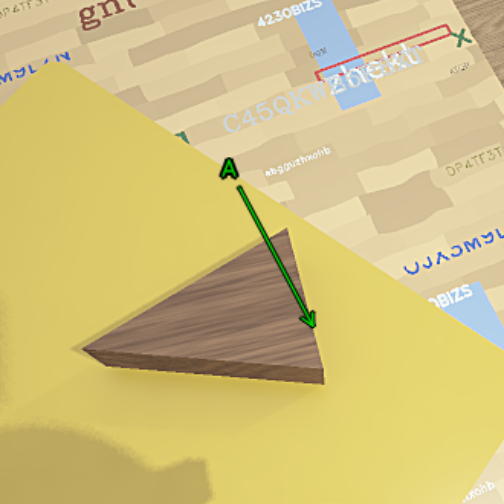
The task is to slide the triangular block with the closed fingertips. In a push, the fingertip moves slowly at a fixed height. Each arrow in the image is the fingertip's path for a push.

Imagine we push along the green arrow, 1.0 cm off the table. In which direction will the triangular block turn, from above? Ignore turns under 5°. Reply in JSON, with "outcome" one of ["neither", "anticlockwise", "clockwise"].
{"outcome": "clockwise"}
